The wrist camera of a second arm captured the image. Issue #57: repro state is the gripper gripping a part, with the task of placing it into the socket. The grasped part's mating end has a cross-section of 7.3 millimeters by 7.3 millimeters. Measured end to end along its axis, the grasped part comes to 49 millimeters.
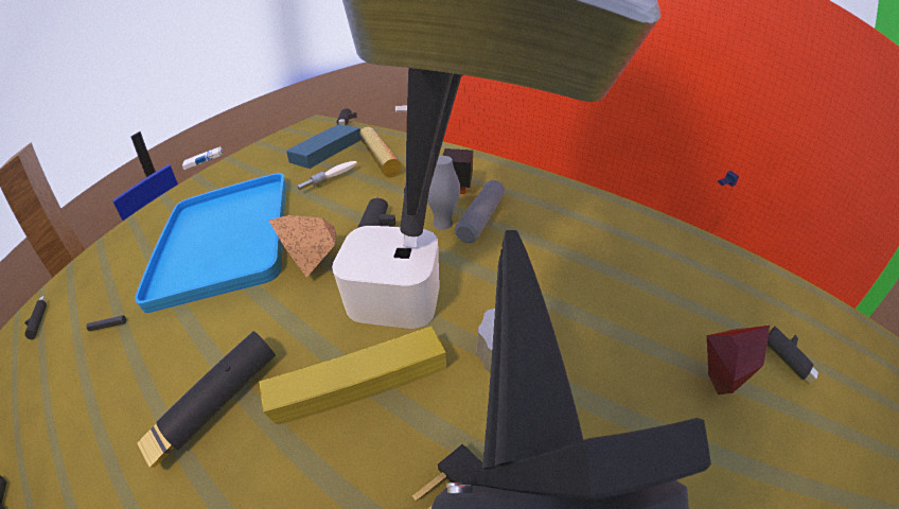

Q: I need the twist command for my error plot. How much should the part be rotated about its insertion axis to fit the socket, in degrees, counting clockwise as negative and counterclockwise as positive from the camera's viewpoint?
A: -11.6°
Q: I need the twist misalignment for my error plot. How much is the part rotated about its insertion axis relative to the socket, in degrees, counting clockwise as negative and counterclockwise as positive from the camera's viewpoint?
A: 11.6°
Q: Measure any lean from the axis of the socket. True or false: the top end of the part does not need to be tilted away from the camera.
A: True
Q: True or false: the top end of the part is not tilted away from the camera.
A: False
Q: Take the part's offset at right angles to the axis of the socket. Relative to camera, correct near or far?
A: Near
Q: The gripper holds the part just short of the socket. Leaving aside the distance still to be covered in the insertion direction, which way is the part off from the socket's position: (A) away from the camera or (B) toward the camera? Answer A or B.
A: A
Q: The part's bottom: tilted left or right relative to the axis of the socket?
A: Left
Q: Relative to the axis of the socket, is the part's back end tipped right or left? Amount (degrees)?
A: 12.1° right
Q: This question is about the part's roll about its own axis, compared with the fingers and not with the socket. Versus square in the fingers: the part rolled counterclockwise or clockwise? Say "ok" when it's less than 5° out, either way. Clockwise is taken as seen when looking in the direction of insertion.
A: Counterclockwise
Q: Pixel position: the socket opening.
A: x=402, y=253
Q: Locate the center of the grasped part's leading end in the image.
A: x=409, y=243
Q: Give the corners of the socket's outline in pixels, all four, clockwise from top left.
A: x=397, y=247, x=411, y=248, x=408, y=258, x=393, y=257
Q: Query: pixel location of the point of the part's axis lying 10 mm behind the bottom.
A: x=411, y=226
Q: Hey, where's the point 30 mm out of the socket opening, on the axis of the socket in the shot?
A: x=397, y=203
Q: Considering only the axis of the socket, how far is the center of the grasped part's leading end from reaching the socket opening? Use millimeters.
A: 2.1 mm
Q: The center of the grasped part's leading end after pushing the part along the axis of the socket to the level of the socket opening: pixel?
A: x=409, y=246
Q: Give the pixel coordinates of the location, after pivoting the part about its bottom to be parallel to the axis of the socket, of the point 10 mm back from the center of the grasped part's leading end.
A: x=408, y=228
